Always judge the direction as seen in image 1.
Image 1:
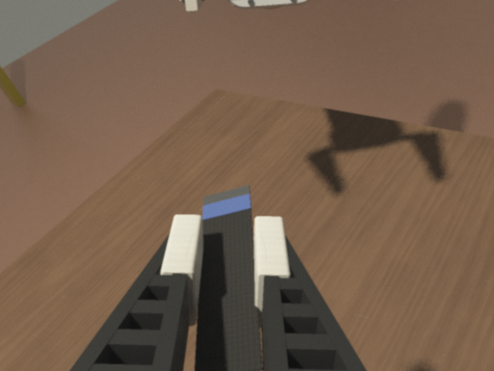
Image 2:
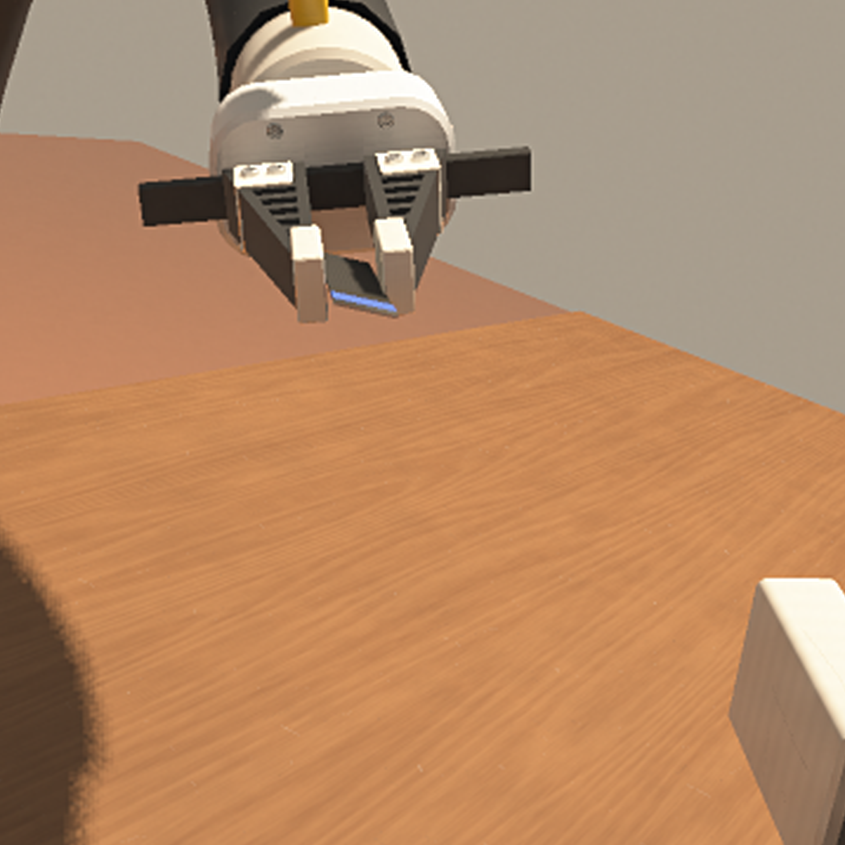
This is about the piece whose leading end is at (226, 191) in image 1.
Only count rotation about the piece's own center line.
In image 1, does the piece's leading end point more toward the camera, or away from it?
away
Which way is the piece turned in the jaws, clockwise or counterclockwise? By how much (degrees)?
18.9° counterclockwise
